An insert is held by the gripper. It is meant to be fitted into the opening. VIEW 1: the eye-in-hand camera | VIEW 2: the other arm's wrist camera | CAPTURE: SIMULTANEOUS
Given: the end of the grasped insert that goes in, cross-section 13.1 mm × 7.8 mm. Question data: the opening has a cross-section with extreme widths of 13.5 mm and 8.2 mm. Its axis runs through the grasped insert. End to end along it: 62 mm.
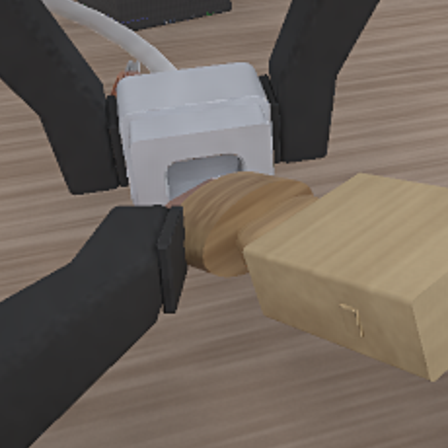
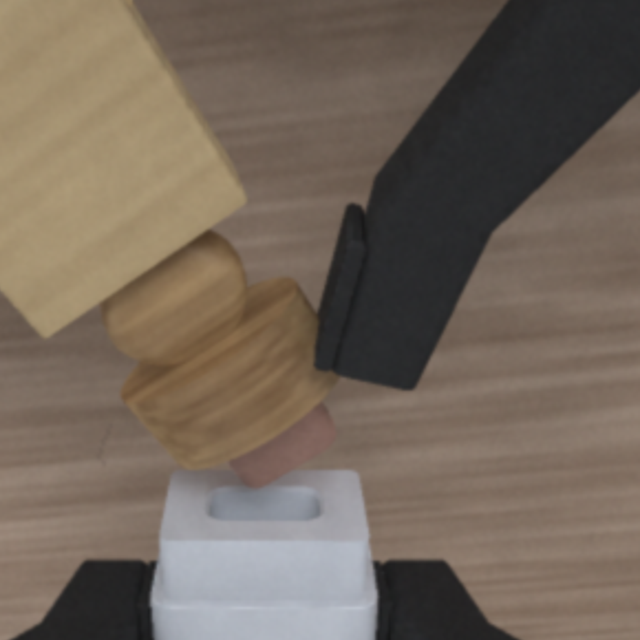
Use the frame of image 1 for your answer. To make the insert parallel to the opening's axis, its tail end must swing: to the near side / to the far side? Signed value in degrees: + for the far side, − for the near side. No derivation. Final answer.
14
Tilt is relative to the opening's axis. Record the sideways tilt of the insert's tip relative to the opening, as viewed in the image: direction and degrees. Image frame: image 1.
Left, 31°
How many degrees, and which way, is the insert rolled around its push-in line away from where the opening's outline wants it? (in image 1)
7° counterclockwise.
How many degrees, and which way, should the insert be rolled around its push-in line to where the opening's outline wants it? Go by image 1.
7° clockwise.
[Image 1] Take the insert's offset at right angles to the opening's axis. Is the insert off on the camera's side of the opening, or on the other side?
the other side
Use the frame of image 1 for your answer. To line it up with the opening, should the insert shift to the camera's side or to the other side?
the camera's side
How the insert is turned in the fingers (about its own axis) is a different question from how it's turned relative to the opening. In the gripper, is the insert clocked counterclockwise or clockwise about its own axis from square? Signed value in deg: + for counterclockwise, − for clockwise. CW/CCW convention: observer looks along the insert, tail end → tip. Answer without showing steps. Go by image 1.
18
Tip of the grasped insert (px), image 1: [194, 209]
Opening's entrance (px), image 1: [206, 179]
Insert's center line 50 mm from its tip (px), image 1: [411, 268]
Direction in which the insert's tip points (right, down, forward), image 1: [-0.66, -0.14, 0.73]
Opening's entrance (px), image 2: [264, 503]
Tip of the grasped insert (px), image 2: [288, 450]
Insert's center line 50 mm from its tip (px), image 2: [13, 81]
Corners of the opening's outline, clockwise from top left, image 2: [211, 488], [318, 488], [321, 519], [208, 518]
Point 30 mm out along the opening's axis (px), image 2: [264, 253]
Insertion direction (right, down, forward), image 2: [0.00, 0.85, 0.52]
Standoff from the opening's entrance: 6.1 mm
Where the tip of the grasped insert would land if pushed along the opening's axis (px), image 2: [288, 496]
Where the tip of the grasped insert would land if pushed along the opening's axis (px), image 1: [190, 191]
